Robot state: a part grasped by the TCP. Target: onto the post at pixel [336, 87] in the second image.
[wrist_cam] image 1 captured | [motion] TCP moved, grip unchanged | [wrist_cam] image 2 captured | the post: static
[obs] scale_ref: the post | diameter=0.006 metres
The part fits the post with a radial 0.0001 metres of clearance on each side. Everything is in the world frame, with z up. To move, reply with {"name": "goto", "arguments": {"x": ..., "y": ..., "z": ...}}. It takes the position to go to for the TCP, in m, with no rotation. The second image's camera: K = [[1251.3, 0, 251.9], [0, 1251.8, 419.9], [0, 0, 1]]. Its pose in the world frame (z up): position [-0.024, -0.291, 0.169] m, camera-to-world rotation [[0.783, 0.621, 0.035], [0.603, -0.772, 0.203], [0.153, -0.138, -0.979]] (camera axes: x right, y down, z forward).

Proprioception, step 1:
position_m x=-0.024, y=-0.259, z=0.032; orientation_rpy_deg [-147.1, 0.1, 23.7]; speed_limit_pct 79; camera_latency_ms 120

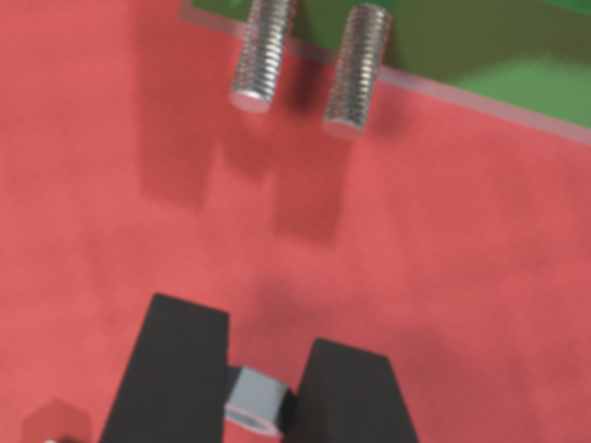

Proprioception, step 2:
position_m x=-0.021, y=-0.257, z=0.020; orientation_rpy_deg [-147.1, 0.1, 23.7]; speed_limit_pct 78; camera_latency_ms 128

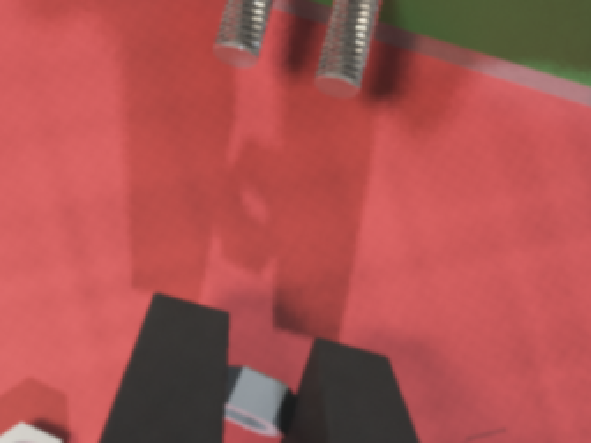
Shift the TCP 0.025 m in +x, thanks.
{"name": "goto", "arguments": {"x": 0.004, "y": -0.257, "z": 0.020}}
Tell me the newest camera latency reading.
128 ms
